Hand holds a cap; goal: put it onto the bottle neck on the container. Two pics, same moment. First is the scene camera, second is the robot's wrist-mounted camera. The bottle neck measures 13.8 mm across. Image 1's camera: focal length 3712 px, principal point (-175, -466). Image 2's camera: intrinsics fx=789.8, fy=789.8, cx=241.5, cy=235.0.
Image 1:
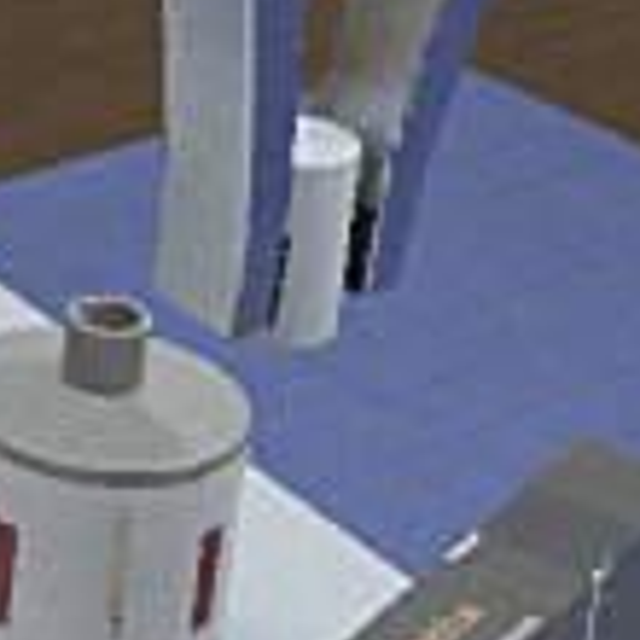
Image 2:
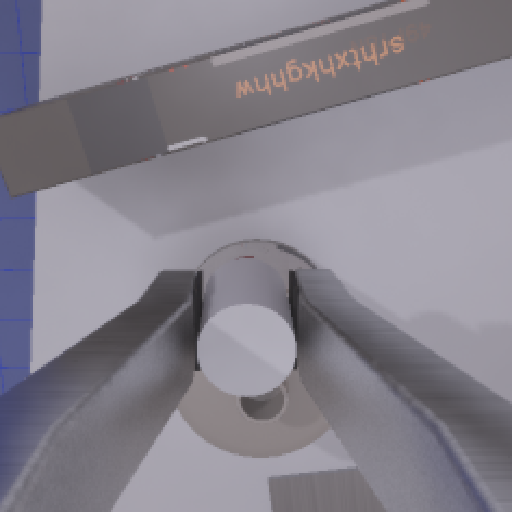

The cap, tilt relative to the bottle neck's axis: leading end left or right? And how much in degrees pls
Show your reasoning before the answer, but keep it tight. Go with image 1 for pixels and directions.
Leading end at (274, 321)
30 mm back along its center line: (298, 146)
If it were straight, that would be at (298, 146)
The difference has a component of 0.0 px left
At about 6.46 px/mm, that's 0.0 / 6.46 = 0.0 mm
Its back end leans asin(0.0 / 30) = 0° that way
Final answer: 0°

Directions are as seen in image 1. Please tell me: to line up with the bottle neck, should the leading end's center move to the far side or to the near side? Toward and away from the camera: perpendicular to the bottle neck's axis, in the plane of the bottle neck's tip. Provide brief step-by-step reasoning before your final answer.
Image 1: leading end at (274, 321), bottle neck at (108, 314)
Image 2: leading end at (245, 297), bottle neck at (262, 400)
Let g be the gap along the axis, d the offset away from image 1's camera, and s the offset to the right in image 1
s ≈ 26.6 mm
In image 1 it looks 2.6 mm out along the axis: 0.9 g + 0.44 d - 0.01 s = 2.6
In image 2 it looks -2.4 mm across the axis (right is positive): -0.78 d - 0.63 s = -2.4
Solving: g = 12.2 mm, d = -18.4 mm
Final answer: Far side
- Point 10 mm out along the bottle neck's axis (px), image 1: (115, 259)
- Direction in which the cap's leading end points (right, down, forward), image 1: [-0.09, 0.96, 0.25]
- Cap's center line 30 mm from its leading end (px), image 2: (246, 348)
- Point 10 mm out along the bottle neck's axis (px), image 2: (263, 418)
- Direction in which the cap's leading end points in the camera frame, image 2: [0.00, -0.25, 0.97]
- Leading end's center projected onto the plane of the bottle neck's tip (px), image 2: (245, 281)
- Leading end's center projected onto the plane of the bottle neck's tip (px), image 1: (265, 390)
